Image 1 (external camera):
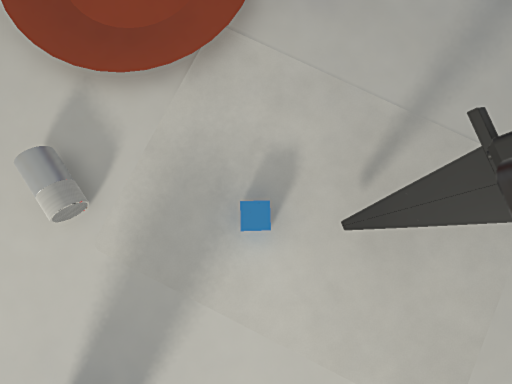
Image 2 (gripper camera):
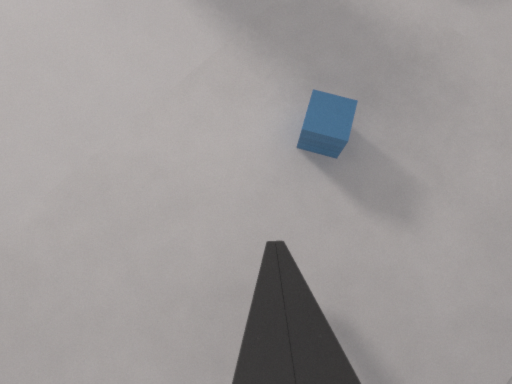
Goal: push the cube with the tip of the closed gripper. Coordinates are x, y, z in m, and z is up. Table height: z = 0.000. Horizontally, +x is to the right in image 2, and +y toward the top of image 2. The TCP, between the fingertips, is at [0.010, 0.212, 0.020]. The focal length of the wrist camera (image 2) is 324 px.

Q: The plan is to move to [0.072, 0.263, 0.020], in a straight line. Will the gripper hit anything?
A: No.

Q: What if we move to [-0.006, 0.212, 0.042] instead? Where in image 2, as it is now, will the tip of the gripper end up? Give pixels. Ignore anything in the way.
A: [242, 240]

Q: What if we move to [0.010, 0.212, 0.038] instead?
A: [277, 243]

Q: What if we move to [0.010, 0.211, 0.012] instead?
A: [274, 250]

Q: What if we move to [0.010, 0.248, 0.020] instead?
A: [273, 178]

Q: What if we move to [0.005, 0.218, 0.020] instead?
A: [265, 235]
